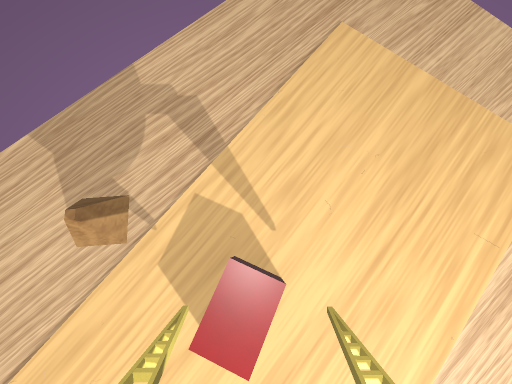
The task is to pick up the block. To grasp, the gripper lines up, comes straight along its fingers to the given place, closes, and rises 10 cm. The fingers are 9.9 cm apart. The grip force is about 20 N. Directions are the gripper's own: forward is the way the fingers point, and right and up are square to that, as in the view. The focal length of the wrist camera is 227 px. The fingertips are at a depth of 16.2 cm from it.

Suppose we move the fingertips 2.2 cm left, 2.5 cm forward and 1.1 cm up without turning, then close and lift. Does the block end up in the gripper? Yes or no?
Yes

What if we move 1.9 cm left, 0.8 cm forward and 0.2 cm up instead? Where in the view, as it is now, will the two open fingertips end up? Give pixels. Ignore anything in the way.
(165, 298) and (298, 299)

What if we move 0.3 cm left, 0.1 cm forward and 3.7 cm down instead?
(186, 351) and (318, 352)

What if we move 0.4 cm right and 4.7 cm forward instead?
(207, 272) and (315, 273)
